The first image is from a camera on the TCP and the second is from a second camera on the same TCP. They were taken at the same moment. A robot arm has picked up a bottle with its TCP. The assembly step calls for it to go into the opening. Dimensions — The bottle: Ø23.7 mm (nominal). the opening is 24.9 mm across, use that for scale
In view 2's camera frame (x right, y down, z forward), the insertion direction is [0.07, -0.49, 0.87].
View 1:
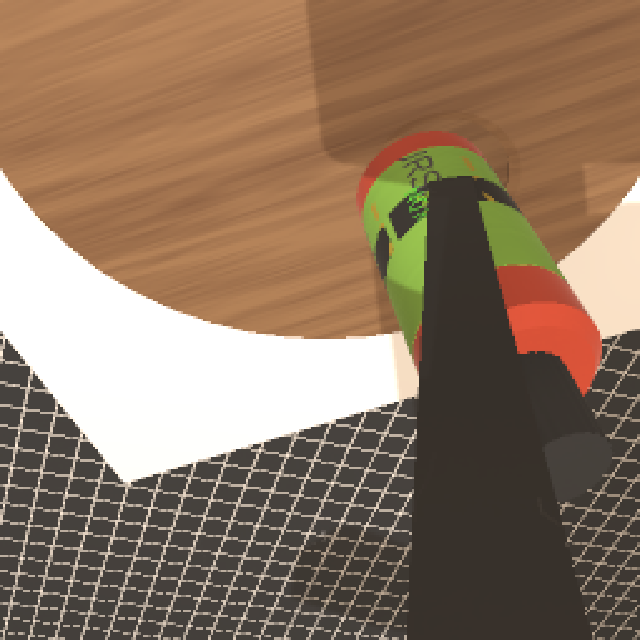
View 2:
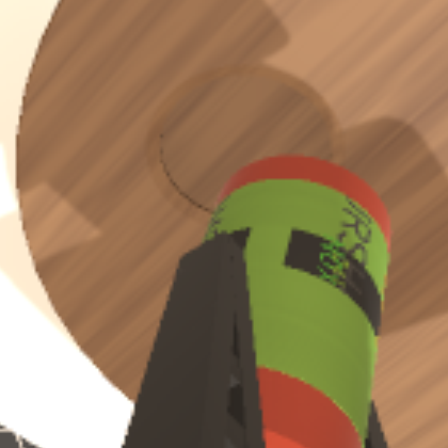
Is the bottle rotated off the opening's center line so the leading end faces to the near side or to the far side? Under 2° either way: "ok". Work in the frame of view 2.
near side

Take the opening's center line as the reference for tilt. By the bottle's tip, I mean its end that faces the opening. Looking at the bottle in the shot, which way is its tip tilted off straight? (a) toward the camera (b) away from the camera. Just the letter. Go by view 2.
a

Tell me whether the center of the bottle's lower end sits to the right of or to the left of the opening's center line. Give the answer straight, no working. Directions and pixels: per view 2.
right

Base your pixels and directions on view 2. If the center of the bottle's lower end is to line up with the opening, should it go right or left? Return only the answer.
left

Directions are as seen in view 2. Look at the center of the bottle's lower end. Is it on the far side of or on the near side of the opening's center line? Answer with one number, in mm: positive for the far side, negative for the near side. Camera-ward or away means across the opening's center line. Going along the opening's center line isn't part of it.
3

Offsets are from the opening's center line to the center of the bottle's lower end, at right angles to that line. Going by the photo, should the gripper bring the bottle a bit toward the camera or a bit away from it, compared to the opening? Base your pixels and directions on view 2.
A bit toward the camera, 3 mm.

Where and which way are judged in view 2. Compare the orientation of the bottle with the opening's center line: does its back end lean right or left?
left
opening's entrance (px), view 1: (445, 177)
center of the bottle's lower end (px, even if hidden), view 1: (420, 183)
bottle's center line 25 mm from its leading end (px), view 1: (468, 278)
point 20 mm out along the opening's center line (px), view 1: (459, 244)
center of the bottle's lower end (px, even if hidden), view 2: (304, 215)
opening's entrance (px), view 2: (244, 153)
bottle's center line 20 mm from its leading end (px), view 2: (278, 324)
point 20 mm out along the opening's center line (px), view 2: (240, 237)
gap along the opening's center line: 11 mm
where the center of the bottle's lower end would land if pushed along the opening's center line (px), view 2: (302, 170)
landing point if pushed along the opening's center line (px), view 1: (415, 149)

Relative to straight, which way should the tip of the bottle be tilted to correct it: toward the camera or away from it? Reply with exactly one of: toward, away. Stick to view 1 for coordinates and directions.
away
